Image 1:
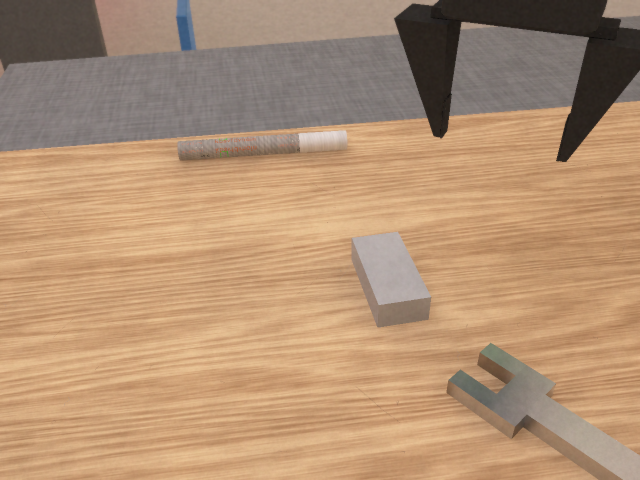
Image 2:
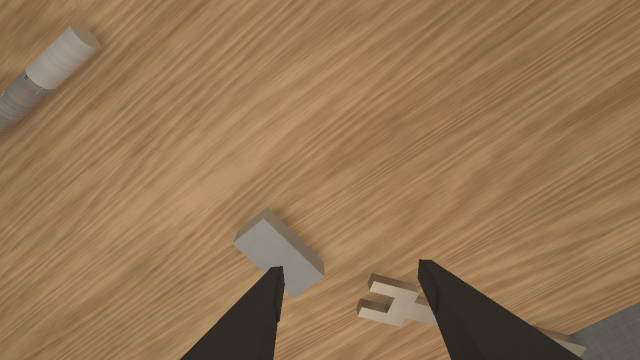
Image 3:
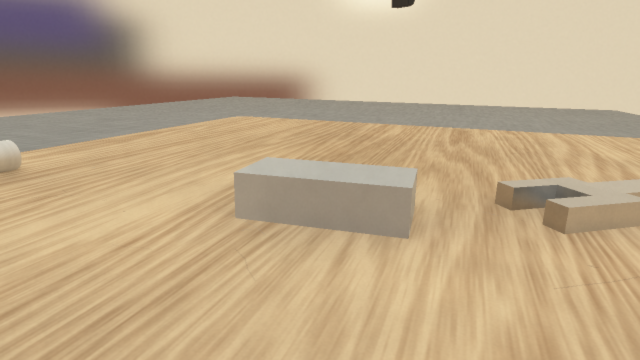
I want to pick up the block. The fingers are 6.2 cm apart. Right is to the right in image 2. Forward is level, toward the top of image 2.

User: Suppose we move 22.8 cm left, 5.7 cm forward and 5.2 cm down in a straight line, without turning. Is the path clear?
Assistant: Yes.
